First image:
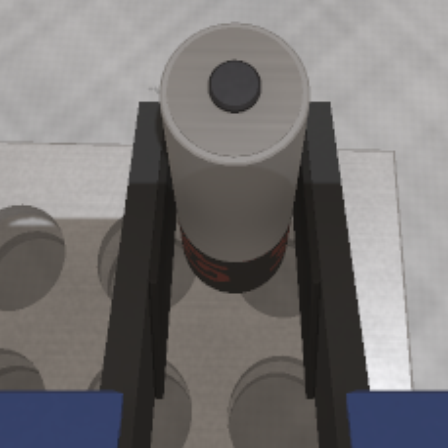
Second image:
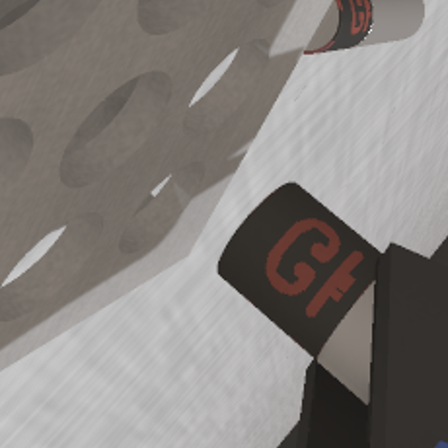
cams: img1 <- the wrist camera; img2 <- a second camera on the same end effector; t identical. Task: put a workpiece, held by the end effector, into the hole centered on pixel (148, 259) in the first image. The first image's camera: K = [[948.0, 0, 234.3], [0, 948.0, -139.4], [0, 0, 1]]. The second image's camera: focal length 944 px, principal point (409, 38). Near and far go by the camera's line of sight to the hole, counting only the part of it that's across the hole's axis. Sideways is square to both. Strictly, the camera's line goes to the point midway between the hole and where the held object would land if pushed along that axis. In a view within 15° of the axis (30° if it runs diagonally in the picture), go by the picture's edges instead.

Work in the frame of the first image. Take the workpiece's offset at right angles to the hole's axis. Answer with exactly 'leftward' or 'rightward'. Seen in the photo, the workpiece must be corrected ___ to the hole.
leftward
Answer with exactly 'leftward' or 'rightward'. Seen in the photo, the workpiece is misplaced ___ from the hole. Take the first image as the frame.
rightward
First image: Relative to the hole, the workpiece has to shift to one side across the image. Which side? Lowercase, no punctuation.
left
